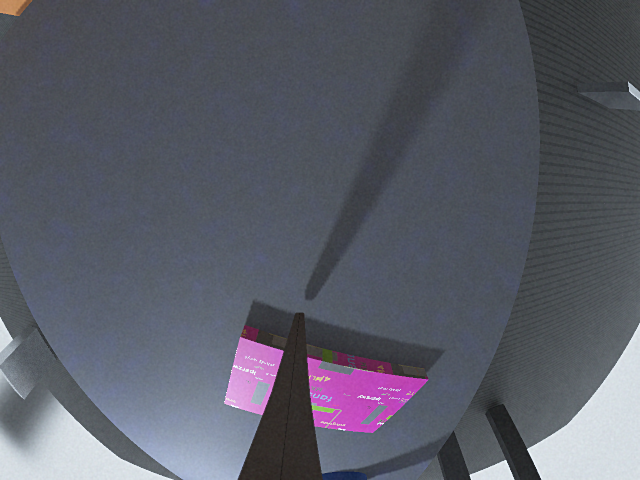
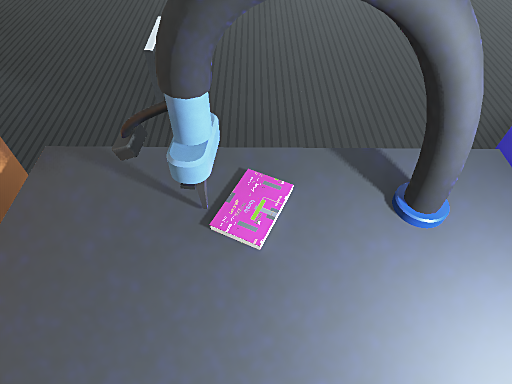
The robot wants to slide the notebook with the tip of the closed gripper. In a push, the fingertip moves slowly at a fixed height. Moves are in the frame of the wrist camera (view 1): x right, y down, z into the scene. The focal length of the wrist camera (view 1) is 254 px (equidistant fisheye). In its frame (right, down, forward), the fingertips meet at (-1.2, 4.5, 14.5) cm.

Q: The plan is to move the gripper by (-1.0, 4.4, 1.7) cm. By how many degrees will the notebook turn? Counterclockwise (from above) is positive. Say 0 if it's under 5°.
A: 11

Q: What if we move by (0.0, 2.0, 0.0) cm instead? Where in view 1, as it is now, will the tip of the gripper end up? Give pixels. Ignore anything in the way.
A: (300, 346)

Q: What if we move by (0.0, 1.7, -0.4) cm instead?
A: (300, 345)

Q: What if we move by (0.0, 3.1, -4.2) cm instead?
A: (295, 401)
